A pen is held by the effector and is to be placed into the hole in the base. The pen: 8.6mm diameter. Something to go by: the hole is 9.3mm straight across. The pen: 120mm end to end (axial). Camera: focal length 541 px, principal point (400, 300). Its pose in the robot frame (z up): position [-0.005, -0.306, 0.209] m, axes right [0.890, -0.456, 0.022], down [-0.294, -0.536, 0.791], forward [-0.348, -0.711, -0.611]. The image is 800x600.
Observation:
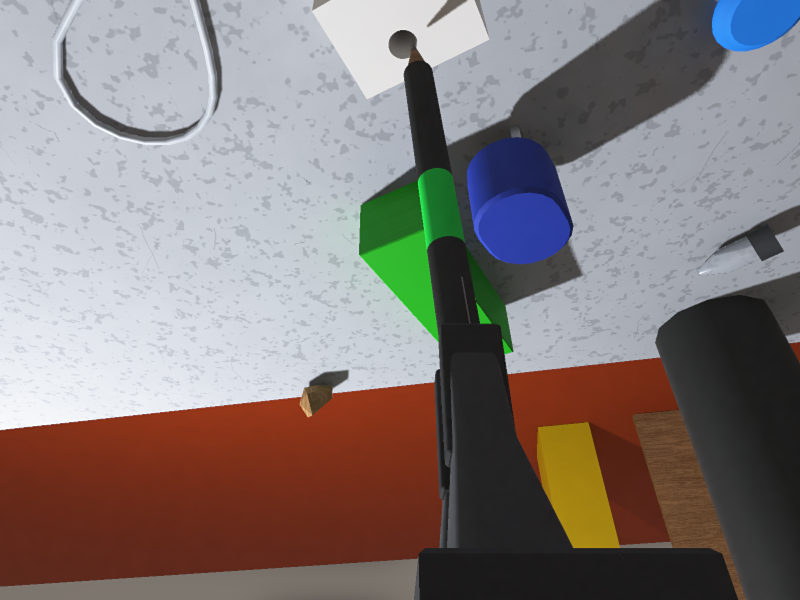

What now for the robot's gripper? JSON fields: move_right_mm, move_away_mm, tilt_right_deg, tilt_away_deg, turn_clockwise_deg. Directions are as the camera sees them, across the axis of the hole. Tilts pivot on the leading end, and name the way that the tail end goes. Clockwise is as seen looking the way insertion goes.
{"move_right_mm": -3.3, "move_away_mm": 1.1, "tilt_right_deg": -3, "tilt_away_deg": -3, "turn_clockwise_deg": 0}
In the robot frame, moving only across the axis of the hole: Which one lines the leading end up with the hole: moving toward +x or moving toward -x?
-x
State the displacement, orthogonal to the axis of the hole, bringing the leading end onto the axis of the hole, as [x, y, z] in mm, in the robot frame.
[-3.4, 0.3, 0.0]
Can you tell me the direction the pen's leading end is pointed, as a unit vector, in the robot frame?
[-0.02, 0.06, -1.00]
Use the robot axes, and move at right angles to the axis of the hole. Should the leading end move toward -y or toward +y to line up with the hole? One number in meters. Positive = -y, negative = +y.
-0.0003
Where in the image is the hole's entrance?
(403, 44)
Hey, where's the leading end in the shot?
(413, 46)
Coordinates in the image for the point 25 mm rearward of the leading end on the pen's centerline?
(421, 95)
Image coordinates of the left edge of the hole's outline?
(388, 46)
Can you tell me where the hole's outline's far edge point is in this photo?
(404, 58)
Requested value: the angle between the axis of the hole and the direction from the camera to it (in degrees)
27
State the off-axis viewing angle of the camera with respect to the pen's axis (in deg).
30
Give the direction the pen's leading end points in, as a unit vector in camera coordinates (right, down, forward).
[-0.07, -0.82, 0.57]
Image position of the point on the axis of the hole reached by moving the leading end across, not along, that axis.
(403, 51)
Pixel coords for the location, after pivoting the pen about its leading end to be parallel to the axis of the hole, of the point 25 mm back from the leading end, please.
(417, 91)
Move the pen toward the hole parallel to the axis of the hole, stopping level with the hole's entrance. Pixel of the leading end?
(413, 40)
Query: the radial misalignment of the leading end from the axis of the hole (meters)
0.0035
